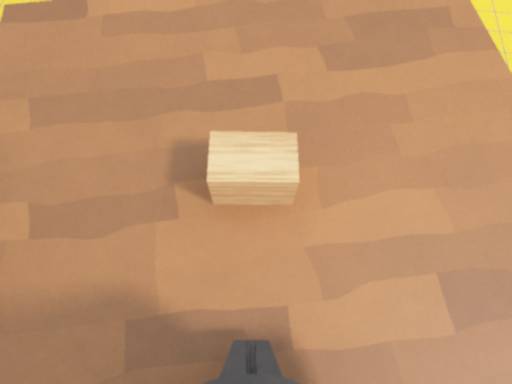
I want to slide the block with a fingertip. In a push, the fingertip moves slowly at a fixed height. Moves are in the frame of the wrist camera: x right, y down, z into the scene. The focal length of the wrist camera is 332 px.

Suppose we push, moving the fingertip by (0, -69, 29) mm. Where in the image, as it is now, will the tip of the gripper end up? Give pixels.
(252, 187)

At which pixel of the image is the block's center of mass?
(253, 170)

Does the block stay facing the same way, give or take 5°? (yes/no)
yes

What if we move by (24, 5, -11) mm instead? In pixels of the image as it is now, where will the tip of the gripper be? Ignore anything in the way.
(311, 372)
